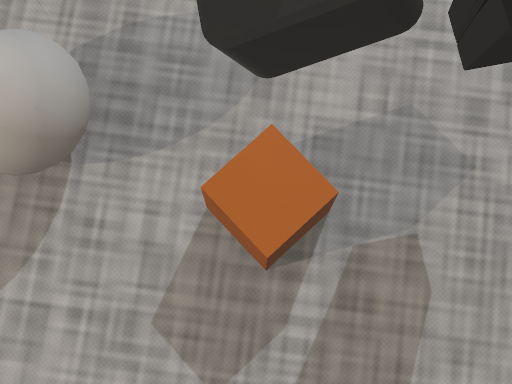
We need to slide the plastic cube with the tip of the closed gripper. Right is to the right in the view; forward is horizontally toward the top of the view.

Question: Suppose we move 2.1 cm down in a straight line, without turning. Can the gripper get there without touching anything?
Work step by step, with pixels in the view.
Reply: Path of the gripper's tip: [490, 34] to [471, 60]
Height above the table: 5.6 cm to 3.5 cm
Nothing is in the way.
Answer: Yes
